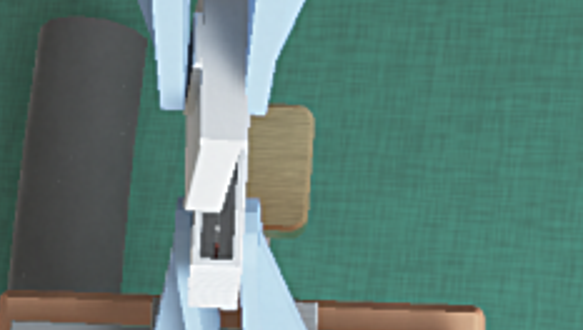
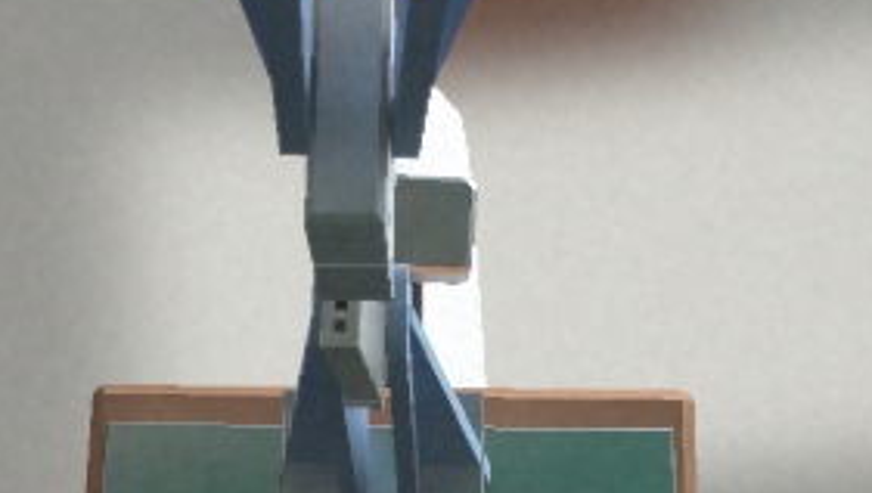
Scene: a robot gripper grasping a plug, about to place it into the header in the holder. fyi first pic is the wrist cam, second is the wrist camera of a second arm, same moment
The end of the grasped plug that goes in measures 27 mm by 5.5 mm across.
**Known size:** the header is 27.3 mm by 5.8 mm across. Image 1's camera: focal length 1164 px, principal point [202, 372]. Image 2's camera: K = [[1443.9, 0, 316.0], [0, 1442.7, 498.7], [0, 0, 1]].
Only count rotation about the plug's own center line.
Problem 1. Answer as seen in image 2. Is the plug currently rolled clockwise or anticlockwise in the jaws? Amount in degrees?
Clockwise, 2 degrees
